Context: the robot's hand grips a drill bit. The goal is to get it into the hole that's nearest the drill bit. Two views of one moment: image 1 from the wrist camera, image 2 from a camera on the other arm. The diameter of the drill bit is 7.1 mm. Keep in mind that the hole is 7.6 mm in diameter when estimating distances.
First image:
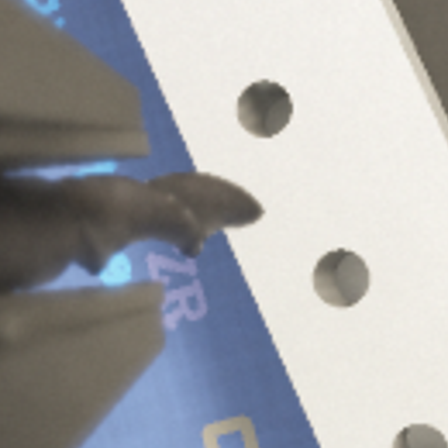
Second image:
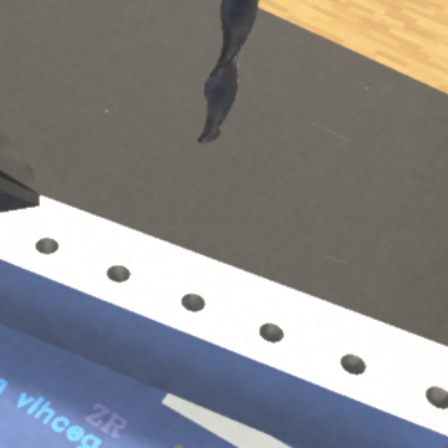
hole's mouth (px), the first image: (341,278)
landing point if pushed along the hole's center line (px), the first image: (336,229)
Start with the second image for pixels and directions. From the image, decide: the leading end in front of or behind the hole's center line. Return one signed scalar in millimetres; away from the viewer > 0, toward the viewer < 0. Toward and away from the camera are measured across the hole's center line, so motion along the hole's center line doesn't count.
+3.3
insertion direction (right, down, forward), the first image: [0.20, 0.02, 0.98]
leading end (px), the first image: (226,211)
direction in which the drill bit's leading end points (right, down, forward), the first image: [0.28, -0.06, 0.96]
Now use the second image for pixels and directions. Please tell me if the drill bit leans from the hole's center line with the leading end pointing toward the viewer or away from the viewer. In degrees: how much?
away, 6°
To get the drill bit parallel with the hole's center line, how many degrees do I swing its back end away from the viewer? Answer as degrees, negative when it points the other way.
+6
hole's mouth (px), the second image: (193,302)
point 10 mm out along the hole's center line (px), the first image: (325,278)
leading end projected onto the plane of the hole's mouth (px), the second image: (177,290)
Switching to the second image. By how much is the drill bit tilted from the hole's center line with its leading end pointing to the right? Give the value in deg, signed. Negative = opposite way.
-1
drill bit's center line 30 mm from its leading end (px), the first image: (73,226)
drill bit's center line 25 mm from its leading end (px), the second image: (232,35)
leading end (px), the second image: (209,136)
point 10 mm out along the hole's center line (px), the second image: (198,278)
